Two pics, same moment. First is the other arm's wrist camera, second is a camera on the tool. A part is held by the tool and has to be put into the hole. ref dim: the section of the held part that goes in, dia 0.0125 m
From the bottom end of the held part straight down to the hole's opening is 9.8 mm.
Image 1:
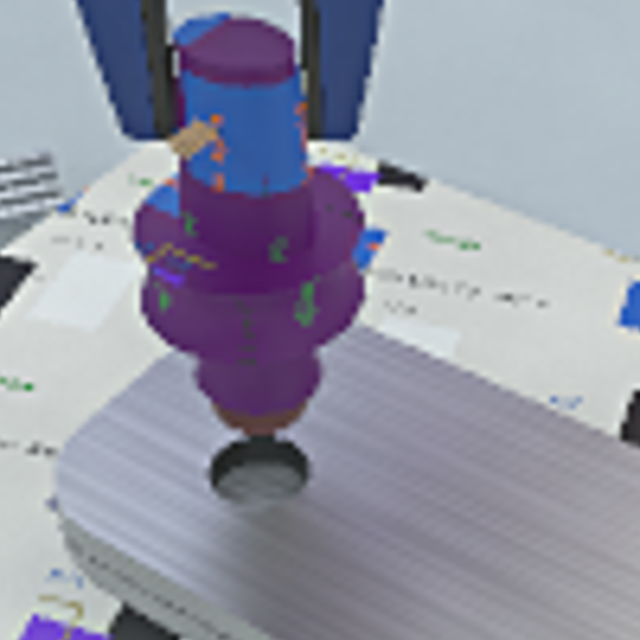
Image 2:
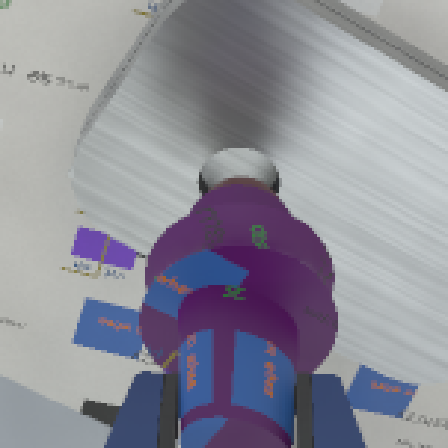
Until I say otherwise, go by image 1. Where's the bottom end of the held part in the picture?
[260, 404]
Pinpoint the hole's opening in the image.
[259, 470]
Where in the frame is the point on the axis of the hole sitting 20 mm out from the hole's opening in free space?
[250, 352]
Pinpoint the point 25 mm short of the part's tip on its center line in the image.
[249, 243]
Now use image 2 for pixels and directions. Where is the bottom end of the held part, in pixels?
[241, 207]
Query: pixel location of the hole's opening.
[238, 182]
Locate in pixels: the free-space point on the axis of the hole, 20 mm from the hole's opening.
[236, 257]
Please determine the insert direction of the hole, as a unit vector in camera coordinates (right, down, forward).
[0.03, -0.44, 0.90]
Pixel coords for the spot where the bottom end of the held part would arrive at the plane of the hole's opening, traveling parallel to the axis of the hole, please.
[242, 172]
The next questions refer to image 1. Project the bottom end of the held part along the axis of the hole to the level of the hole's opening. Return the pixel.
[264, 460]
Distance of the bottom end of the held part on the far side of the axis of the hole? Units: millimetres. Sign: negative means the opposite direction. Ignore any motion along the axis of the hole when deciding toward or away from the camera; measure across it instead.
+1.9
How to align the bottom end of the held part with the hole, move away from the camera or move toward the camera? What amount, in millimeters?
Toward, 1.9 mm
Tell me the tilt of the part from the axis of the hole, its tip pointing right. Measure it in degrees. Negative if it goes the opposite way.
0
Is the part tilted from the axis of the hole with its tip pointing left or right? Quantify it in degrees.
0°
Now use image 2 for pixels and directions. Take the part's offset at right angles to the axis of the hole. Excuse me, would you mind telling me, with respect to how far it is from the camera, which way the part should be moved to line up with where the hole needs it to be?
Farther from the camera
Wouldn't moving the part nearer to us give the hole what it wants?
No
